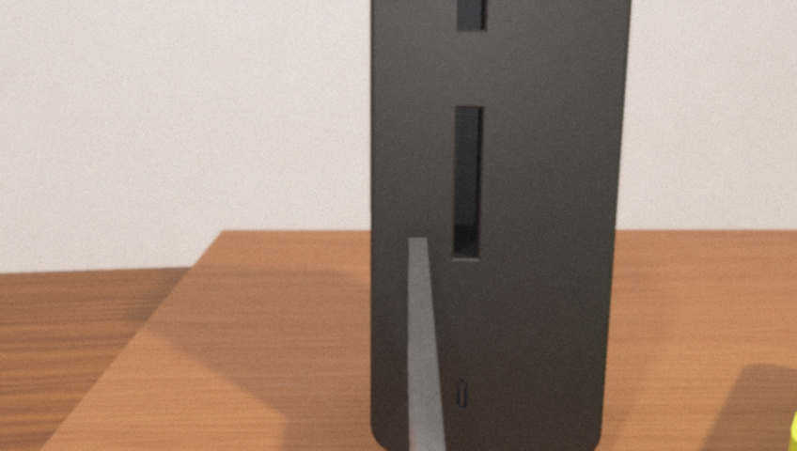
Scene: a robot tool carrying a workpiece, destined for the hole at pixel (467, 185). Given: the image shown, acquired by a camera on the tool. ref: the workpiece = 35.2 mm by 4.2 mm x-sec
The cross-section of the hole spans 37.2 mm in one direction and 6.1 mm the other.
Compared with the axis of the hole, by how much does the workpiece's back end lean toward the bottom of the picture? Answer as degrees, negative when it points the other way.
9
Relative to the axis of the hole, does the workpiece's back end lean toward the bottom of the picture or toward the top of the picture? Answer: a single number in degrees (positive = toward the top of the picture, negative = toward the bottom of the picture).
-9
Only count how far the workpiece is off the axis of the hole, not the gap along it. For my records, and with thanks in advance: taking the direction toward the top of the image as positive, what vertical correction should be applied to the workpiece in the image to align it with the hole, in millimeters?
+28.2 mm
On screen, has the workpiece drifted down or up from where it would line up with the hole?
Down
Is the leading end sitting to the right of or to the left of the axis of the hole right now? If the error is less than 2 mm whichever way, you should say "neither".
Left
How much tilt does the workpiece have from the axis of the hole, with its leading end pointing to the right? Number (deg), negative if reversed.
-4
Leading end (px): (416, 304)
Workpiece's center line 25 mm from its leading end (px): (419, 358)
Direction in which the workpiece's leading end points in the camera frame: [0.00, -0.37, 0.93]
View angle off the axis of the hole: 10°
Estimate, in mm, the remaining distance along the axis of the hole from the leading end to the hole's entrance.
Hard to tell when looking along the axis: roughly 3 to 23 mm. A look from the side would help.
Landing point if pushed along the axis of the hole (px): (418, 294)
